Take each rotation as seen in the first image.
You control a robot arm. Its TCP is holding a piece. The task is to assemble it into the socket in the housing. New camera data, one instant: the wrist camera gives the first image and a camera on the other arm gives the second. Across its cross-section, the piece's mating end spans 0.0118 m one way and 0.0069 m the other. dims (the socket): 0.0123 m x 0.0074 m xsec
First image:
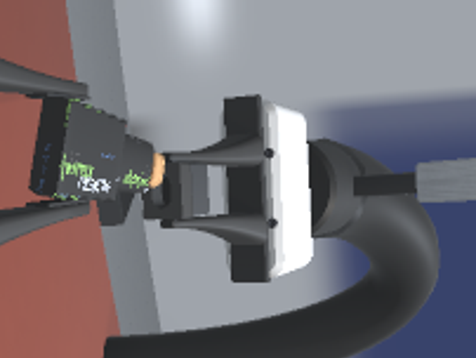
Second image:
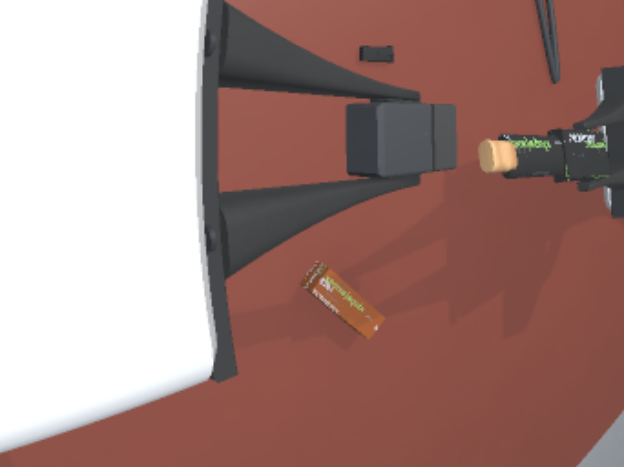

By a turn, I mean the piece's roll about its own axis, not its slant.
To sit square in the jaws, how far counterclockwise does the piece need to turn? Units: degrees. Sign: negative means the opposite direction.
8
